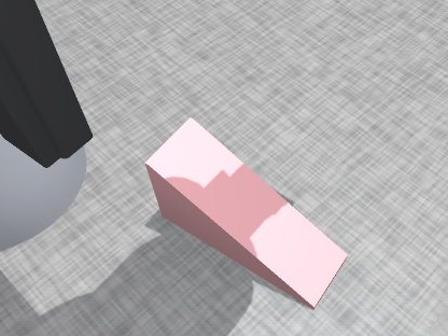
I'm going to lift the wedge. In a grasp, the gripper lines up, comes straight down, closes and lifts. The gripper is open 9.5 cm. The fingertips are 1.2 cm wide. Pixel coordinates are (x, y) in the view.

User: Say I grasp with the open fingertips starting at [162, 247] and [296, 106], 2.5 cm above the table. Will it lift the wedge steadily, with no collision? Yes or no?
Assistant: Yes
